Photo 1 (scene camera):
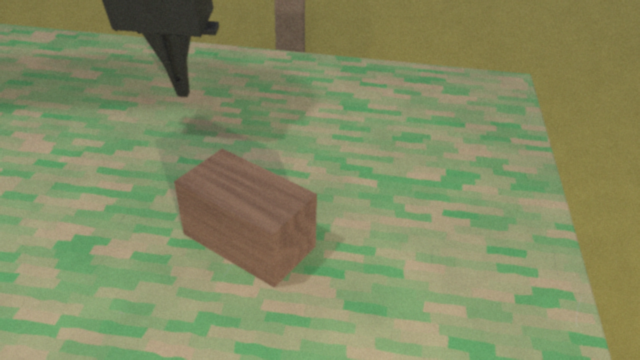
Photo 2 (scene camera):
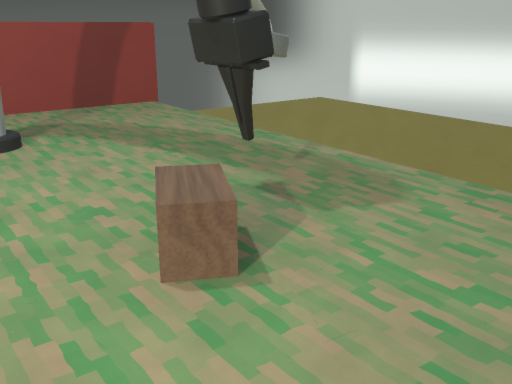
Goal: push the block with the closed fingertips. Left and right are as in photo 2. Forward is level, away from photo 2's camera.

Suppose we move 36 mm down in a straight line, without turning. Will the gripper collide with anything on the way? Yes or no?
No
